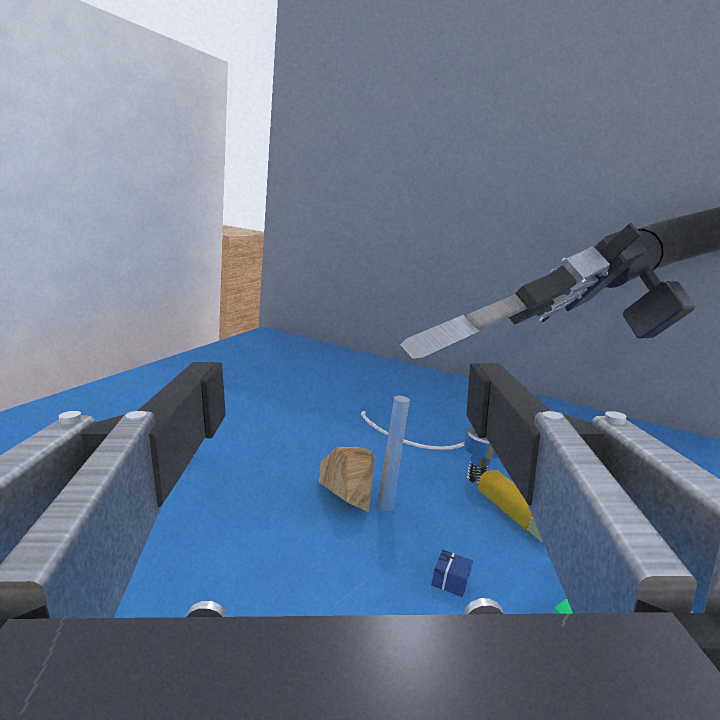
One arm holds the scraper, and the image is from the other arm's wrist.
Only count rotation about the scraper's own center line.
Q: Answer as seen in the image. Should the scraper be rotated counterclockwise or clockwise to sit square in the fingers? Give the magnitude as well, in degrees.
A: 8° clockwise

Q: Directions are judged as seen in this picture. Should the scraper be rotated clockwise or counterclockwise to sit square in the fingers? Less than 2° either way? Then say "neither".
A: Clockwise

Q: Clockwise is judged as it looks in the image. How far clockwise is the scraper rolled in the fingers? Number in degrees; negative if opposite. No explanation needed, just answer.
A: -8

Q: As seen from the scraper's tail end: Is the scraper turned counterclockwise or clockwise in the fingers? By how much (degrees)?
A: 8° clockwise
